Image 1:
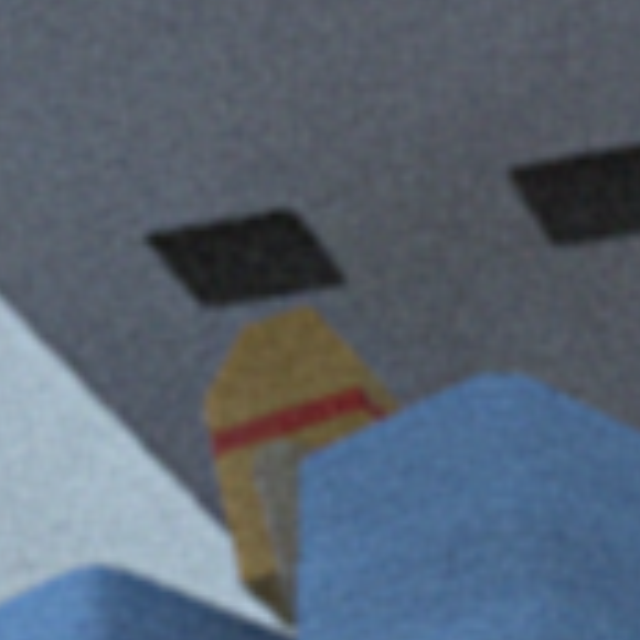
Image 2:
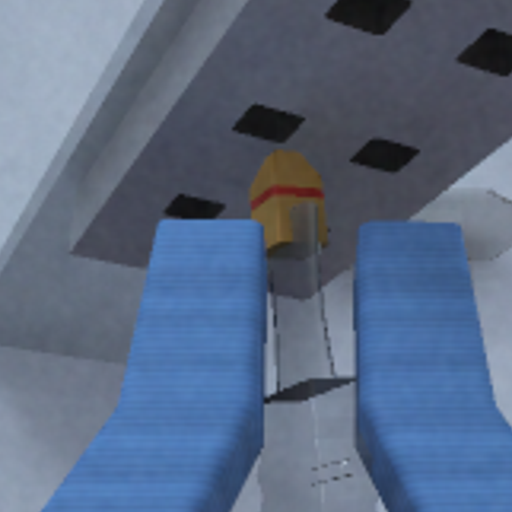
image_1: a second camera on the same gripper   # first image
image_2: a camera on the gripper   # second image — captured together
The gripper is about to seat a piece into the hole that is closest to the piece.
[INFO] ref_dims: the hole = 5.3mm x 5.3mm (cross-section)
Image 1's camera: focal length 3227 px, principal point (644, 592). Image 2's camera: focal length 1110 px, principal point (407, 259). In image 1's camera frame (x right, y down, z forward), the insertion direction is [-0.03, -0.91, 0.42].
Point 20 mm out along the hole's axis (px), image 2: (260, 331)
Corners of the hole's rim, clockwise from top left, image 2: (252, 102), (307, 118), (283, 144), (230, 130)

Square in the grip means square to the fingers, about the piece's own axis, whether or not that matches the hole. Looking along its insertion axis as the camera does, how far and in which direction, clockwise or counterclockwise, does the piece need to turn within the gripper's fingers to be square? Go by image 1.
It needs to turn 27° counterclockwise in the fingers.

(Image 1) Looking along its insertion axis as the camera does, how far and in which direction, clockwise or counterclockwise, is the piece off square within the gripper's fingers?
It's 27° clockwise off square in the fingers.
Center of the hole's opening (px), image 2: (268, 124)
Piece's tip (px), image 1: (287, 330)

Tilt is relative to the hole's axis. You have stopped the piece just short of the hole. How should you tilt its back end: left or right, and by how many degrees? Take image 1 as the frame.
Left, 11°
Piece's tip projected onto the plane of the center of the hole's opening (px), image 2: (283, 127)
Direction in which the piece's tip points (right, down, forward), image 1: [-0.22, -0.90, 0.36]
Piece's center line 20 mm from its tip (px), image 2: (304, 375)

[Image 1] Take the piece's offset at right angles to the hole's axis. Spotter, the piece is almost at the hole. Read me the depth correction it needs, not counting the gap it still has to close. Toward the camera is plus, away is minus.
-1 mm

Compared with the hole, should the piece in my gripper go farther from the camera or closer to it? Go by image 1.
It should go farther from the camera.
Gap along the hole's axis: 3 mm
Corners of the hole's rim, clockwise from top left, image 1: (137, 233), (293, 205), (353, 285), (203, 311)

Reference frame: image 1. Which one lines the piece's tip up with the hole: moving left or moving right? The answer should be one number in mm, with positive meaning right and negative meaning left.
-1

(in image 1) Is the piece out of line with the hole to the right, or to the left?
right
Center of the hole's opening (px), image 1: (247, 259)
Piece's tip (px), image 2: (282, 155)
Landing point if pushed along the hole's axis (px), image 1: (288, 251)
